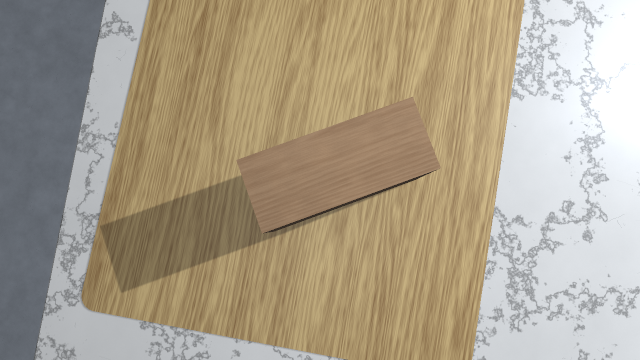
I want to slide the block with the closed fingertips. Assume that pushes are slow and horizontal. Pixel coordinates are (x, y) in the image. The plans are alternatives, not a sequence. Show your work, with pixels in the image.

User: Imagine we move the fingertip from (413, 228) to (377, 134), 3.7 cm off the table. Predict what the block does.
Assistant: Center of mass: (336, 171)
Looking along the push, its line passes 3.8 cm right of the center of mass.
Pushing on the right turns it counterclockwise.
Answer: It slides, and turns counterclockwise by about 35° (seen from above).

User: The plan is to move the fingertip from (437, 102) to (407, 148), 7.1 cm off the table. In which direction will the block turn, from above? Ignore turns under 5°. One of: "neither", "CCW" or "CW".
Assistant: Center of mass: (336, 171)
Looking along the push, its line passes 3.1 cm left of the center of mass.
Pushing on the left turns it clockwise.
Answer: CW
